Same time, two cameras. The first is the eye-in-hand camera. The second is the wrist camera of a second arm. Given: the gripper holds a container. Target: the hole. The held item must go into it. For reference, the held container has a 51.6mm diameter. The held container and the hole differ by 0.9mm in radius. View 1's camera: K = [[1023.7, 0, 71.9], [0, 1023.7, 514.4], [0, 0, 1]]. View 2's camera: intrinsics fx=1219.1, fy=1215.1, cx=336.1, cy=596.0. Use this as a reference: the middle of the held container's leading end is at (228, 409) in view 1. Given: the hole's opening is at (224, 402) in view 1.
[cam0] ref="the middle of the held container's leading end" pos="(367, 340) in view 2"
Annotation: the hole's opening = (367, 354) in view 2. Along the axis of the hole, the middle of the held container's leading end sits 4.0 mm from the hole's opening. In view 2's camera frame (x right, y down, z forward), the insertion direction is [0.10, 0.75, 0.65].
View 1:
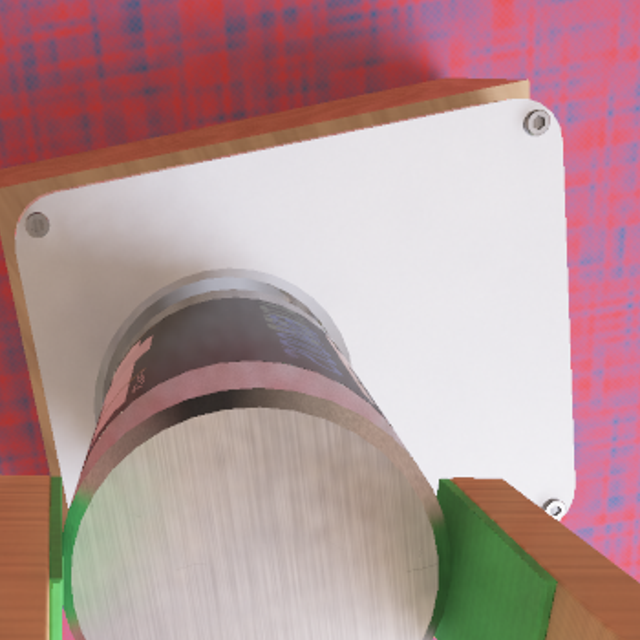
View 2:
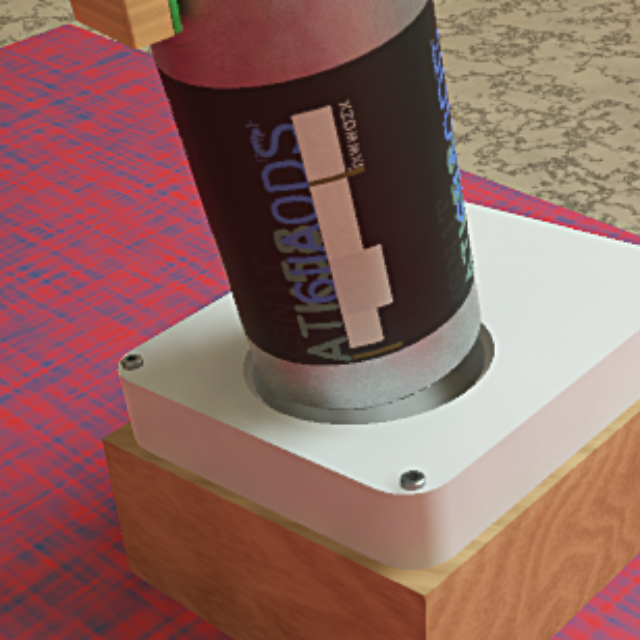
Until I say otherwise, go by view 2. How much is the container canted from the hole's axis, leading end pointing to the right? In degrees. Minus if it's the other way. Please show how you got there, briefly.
Leading end at (367, 340)
50 mm back along its center line: (318, 134)
If it were straight, that would be at (345, 116)
The difference has a component of 28.7 px to the left
At about 5.09 px/mm, that's 28.7 / 5.09 = 5.6 mm
Its back end leans asin(5.6 / 50) = 6° that way, so its leading end points to the right
Answer: 6
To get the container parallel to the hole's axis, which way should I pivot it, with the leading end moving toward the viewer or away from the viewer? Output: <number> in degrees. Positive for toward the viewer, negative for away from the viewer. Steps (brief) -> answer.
If it were straight, the container would be seen about 61° from end-on
It's seen about 54° from end-on
Its back end leans 61 - 54 = 7° toward the viewer, so its leading end points away from the viewer
Answer: 7
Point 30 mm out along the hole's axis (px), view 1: (255, 435)
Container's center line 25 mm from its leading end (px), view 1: (232, 441)
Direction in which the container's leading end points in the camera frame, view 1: [0.11, -0.35, 0.93]
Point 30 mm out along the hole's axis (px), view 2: (355, 230)
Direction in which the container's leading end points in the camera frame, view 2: [0.21, 0.65, 0.73]
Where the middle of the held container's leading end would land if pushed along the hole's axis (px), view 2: (369, 355)
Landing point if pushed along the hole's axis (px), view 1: (224, 405)
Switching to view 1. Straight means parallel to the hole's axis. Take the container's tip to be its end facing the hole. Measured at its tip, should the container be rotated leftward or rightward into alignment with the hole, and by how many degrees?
Leftward, 9°
